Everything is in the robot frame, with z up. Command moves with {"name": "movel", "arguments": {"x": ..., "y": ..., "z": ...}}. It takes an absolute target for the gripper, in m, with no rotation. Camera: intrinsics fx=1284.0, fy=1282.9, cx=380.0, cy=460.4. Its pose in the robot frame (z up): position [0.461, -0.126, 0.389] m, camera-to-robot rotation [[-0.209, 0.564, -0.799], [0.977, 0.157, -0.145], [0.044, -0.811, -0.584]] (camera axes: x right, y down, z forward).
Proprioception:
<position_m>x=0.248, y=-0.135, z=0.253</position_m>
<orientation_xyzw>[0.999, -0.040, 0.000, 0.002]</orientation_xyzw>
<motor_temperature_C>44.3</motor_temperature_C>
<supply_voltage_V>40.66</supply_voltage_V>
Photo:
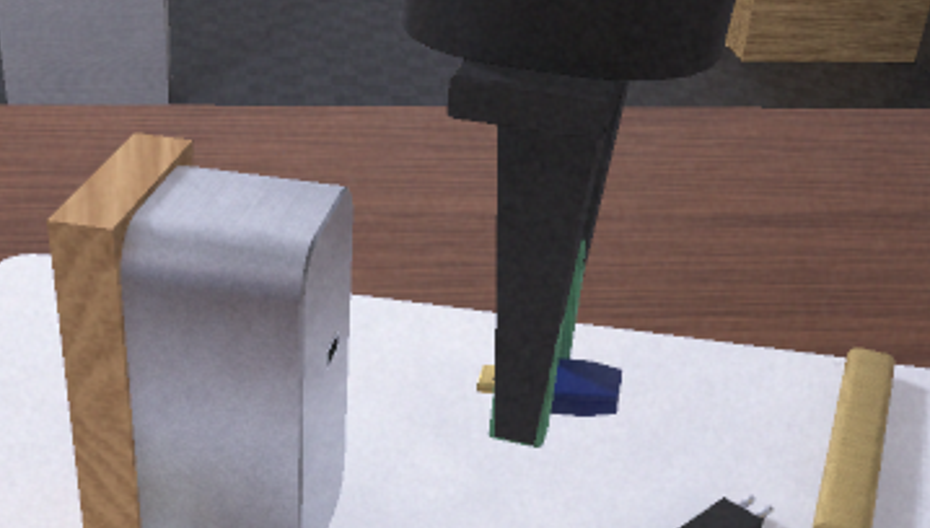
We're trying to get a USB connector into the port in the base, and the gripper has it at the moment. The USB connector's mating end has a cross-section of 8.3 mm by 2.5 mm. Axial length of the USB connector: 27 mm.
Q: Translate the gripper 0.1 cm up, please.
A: {"name": "movel", "arguments": {"x": 0.248, "y": -0.135, "z": 0.254}}

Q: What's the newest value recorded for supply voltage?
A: 40.66 V
